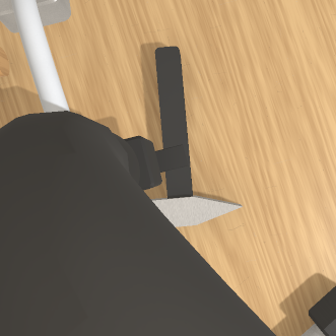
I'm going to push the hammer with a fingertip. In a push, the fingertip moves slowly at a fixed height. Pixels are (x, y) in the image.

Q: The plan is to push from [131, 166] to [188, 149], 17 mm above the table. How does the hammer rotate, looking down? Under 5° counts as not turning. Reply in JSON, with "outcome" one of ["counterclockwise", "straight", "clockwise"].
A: {"outcome": "clockwise"}
